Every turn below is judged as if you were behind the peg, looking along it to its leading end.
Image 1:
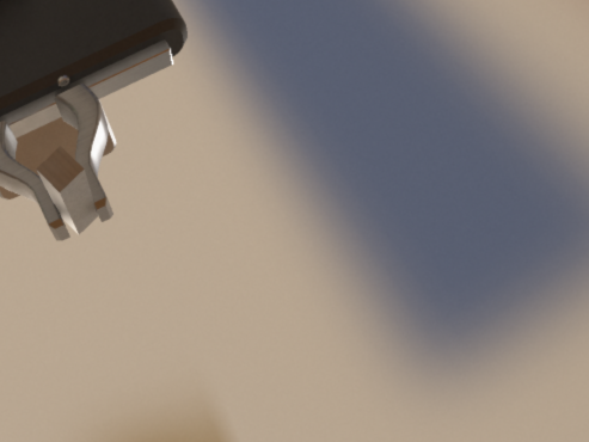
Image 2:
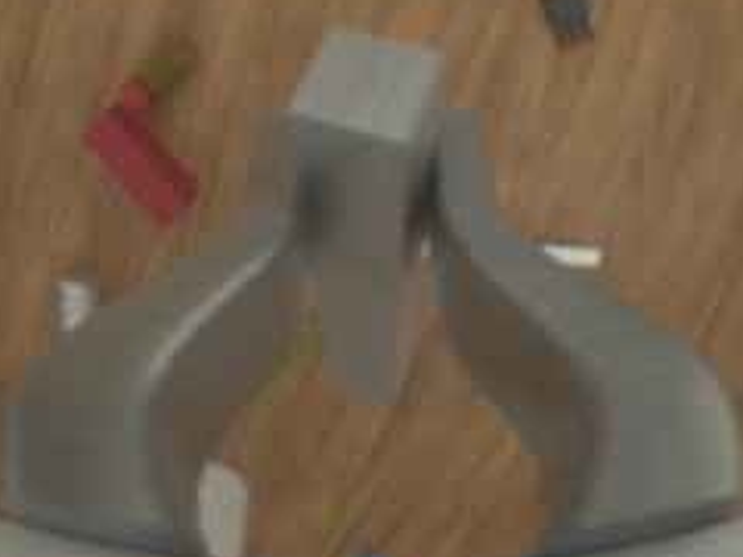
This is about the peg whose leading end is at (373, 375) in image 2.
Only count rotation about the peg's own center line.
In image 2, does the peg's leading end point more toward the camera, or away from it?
away
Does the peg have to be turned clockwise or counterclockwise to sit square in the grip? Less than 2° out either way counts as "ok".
counterclockwise
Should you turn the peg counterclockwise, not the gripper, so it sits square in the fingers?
yes
